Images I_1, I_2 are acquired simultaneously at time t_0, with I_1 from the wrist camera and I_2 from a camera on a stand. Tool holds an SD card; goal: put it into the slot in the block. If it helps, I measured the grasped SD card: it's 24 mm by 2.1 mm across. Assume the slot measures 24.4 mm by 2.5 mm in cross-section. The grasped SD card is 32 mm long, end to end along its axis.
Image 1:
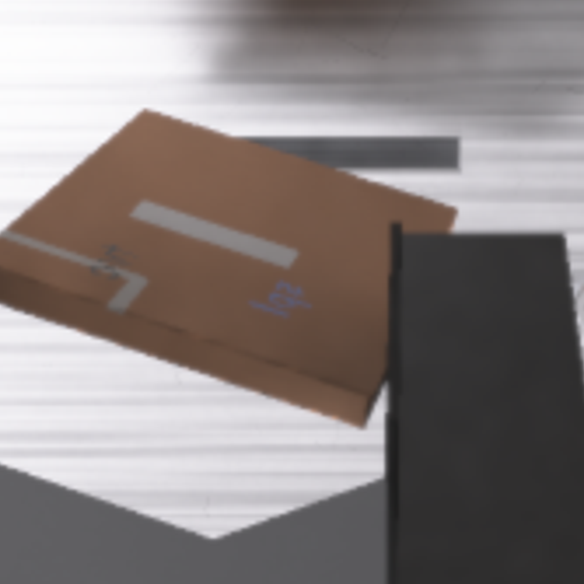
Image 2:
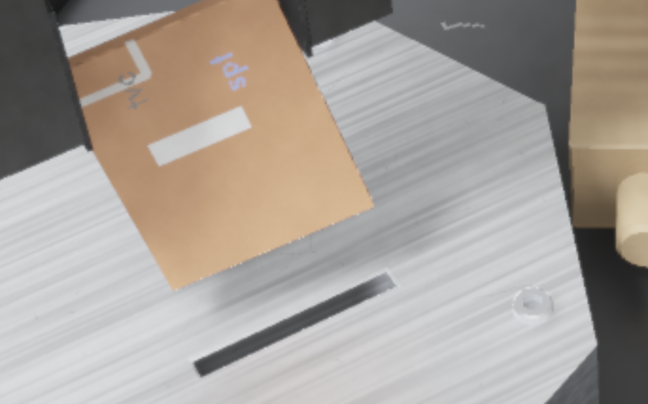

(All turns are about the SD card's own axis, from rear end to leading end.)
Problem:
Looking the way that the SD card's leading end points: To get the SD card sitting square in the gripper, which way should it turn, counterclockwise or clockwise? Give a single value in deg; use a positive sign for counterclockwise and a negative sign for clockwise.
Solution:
15
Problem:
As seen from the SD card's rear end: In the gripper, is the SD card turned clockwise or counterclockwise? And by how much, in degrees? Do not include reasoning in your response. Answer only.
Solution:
15 degrees clockwise
